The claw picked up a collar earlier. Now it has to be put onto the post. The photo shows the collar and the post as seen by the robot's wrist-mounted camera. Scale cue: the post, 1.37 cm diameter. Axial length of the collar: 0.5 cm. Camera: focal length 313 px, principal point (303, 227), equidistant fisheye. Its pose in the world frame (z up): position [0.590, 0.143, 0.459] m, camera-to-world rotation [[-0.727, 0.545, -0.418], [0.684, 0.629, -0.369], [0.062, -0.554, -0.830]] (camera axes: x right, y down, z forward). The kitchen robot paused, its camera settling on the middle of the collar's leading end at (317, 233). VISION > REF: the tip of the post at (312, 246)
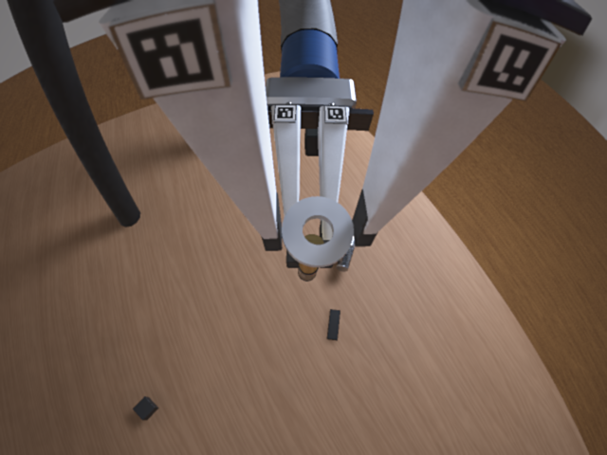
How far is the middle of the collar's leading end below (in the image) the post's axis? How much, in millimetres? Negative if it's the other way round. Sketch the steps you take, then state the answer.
Leading end at (317, 233), post at (312, 246)
Gap along the axis ≈ 18.4 mm
Pushed straight on, it lands at (315, 242)
Its miss has a component of 4.0 px toward the top of the picture
Scale that way ≈ 1.78 px/mm
Offset = 4.0 / 1.78 = 2.2 mm
Answer: -2.2
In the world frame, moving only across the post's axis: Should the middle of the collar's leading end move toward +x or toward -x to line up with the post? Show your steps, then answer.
Move to the right ≈ -1.8 mm, along [-0.73, 0.68, 0.05]
Move toward the bottom of the picture ≈ 2.2 mm, along [0.64, 0.71, -0.29]
x: -1.8 × -0.73 + 2.2 × 0.64 = 2.7 mm
Answer: +x
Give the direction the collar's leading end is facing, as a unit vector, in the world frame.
[-0.20, -0.18, -0.96]
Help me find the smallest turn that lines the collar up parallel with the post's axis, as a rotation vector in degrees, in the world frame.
[0, 2, 0]
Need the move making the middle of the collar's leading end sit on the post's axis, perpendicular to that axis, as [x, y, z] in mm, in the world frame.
[2.8, 0.4, -0.7]
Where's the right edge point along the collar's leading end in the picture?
(351, 233)
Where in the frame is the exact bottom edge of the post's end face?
(312, 258)
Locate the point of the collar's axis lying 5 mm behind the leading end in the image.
(318, 229)
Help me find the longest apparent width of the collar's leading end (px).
70 px
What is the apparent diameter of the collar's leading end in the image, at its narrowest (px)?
66 px
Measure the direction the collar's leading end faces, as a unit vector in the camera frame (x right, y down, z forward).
[-0.04, 0.31, 0.95]
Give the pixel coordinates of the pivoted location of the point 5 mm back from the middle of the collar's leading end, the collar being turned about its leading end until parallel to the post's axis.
(317, 230)
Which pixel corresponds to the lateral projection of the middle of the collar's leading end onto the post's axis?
(313, 237)
